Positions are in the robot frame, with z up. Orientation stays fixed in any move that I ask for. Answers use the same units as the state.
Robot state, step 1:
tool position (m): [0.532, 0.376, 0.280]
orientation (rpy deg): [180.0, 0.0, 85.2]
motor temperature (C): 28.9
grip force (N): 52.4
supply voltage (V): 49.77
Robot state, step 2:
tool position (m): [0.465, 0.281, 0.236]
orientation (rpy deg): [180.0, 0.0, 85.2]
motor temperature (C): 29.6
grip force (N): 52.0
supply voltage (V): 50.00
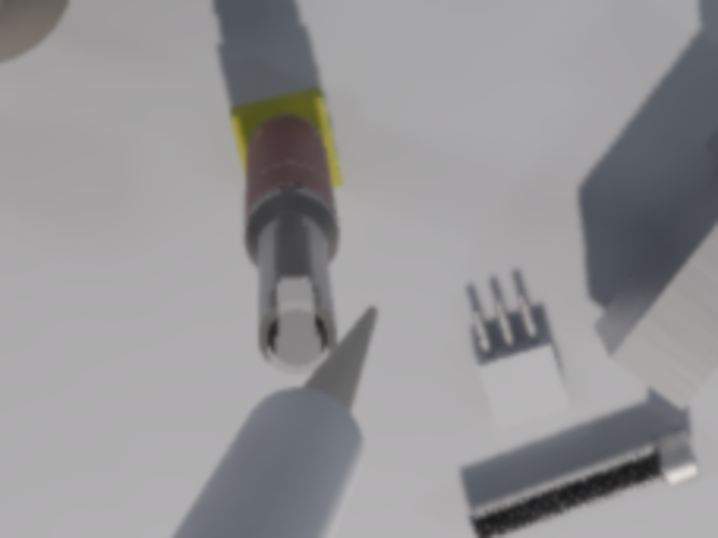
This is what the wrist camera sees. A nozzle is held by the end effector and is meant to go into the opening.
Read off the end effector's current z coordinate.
0.236 m
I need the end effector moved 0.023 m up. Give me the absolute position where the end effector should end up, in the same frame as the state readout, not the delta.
[0.465, 0.281, 0.259]
